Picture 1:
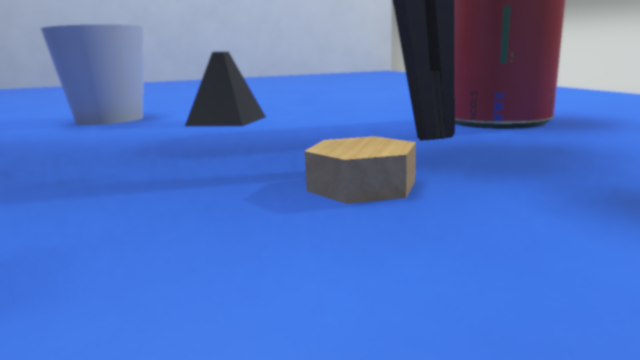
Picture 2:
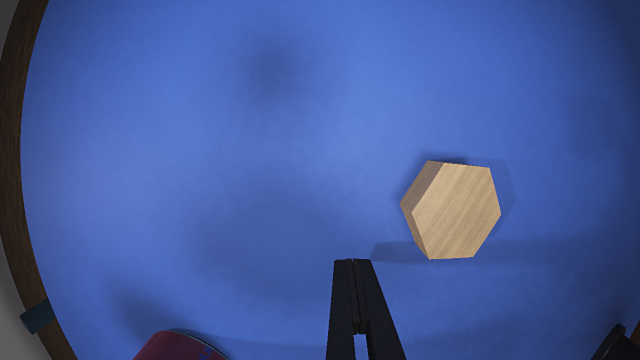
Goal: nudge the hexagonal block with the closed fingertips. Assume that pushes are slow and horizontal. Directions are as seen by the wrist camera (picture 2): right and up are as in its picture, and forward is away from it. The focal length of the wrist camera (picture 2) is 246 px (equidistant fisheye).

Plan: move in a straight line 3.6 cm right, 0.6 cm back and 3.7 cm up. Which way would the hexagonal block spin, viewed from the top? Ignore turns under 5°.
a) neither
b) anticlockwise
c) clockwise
c

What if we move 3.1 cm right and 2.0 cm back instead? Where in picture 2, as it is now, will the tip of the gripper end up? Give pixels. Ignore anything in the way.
[451, 279]
